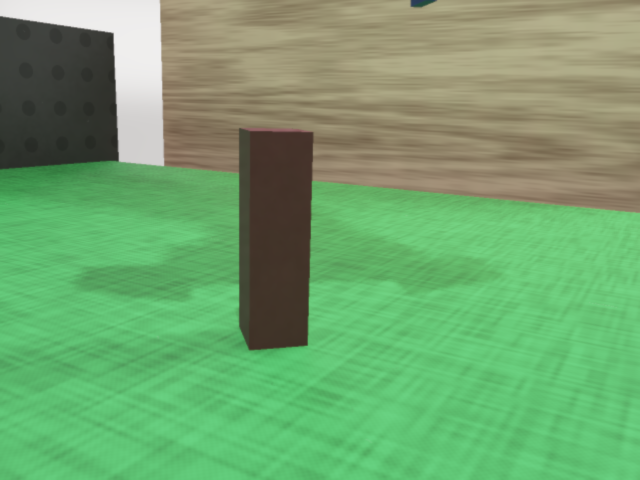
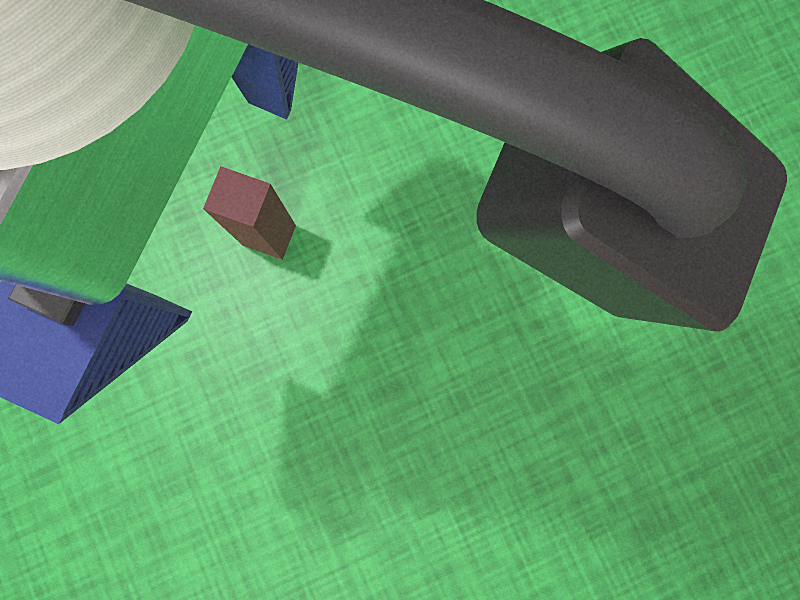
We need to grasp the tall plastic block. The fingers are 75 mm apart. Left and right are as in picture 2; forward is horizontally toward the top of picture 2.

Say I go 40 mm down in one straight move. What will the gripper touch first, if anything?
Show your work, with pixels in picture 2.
Path of the gripper's tip: (221, 205) to (247, 232)
Height above the table: 113 mm to 74 mm
Nothing is in the way.
Answer: Nothing
